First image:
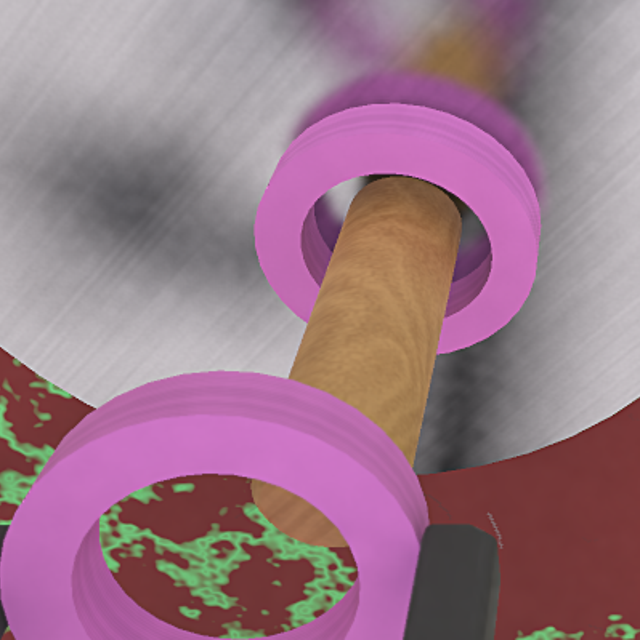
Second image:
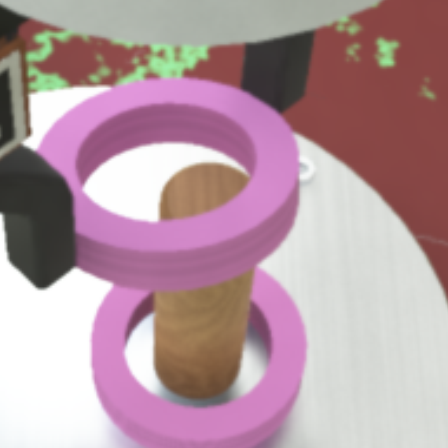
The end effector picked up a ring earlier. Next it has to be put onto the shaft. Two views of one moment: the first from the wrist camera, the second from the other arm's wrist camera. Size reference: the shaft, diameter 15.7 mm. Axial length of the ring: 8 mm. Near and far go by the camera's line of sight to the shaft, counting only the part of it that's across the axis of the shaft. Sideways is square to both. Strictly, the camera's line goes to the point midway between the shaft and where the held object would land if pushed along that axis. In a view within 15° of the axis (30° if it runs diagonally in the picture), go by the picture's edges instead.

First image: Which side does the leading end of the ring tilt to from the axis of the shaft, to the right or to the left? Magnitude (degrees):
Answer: left, 1 deg
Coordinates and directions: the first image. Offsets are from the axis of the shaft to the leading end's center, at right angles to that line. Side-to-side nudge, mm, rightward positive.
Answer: 7.5 mm
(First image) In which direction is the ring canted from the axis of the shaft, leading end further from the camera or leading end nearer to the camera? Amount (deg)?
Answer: further, 14 deg
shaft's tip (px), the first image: (325, 505)
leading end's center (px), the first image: (236, 536)
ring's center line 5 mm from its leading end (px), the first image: (225, 570)
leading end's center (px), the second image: (168, 200)
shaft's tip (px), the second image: (211, 199)
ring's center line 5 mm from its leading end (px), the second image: (167, 174)
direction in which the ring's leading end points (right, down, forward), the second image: [0.02, 0.73, 0.68]
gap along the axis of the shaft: 5.2 mm
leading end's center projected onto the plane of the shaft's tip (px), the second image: (167, 220)
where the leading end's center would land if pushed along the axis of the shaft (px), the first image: (250, 495)
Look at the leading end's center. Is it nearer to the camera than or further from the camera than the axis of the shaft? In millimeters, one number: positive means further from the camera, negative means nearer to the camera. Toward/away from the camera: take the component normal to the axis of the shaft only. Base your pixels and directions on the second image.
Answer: -4.3
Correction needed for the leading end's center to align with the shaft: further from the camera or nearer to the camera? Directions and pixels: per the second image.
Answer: further
